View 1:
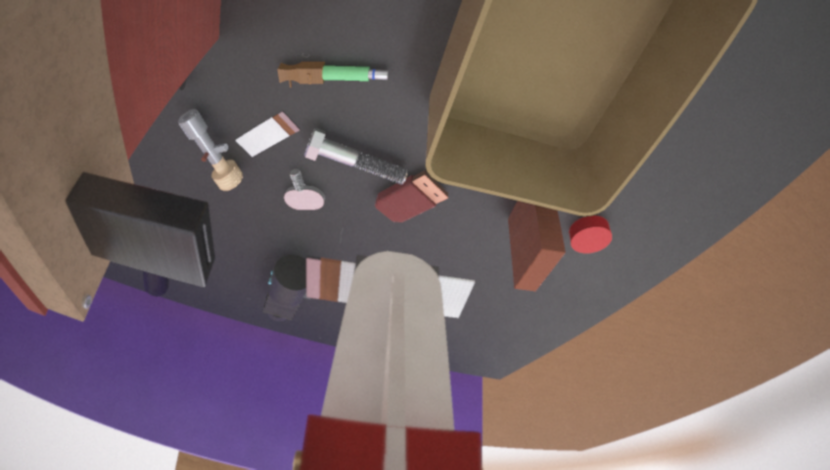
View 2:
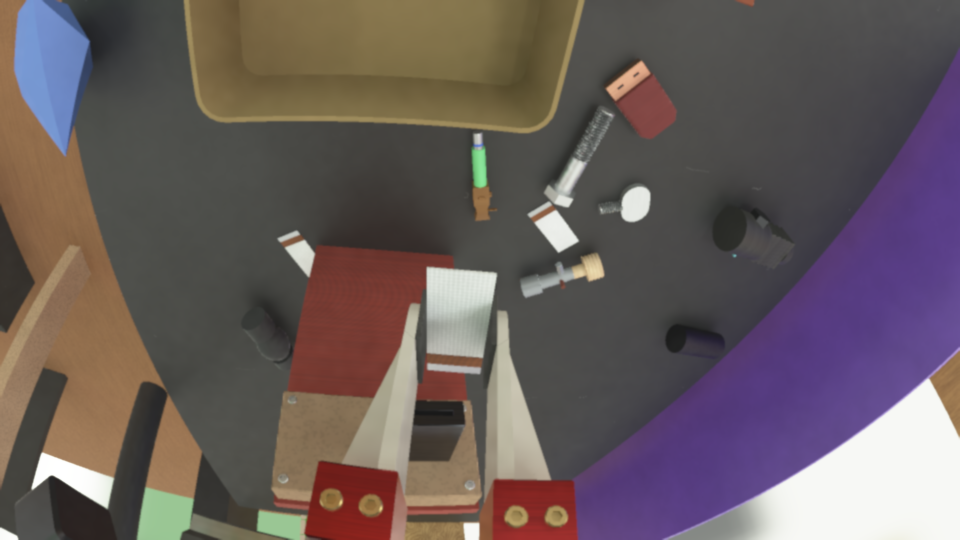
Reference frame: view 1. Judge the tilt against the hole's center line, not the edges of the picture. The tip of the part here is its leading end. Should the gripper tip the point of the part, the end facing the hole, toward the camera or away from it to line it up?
Toward the camera
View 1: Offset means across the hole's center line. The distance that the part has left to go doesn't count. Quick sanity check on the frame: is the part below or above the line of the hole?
Below
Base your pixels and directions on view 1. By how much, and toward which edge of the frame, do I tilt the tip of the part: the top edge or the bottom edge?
4° toward the top edge
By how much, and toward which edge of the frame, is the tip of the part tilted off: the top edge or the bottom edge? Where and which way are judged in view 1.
4° toward the bottom edge
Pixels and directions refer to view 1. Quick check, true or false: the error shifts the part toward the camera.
False
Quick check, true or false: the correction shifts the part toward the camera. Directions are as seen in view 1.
True
